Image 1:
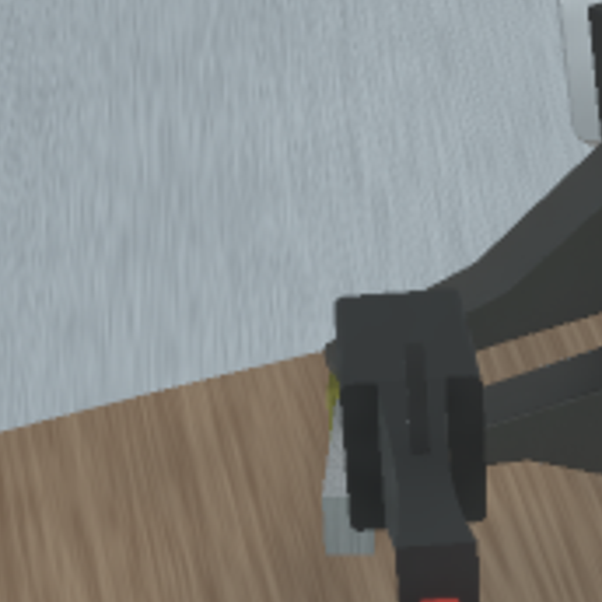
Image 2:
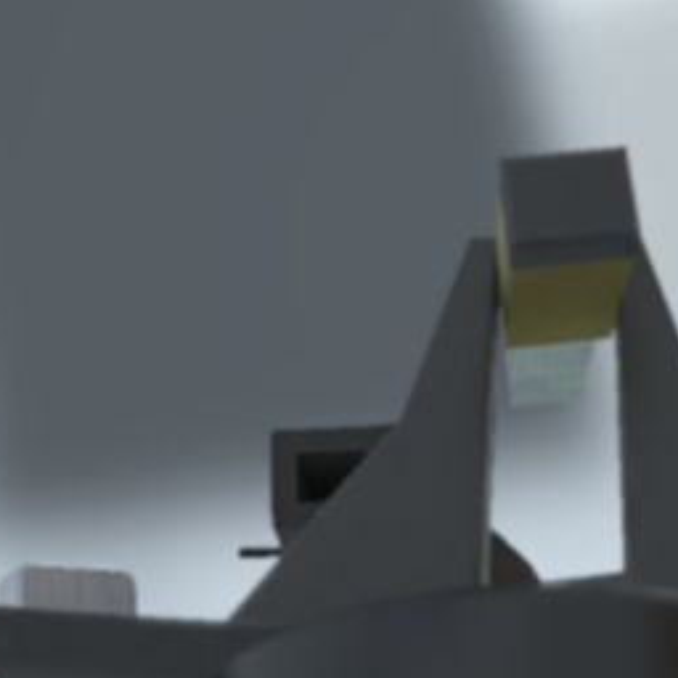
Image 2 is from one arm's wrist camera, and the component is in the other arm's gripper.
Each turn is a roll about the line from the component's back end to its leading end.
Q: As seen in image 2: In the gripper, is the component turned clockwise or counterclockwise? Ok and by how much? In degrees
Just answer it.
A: Clockwise, 2°
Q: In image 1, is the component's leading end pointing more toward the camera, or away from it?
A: Away
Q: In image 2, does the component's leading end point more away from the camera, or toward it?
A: Toward
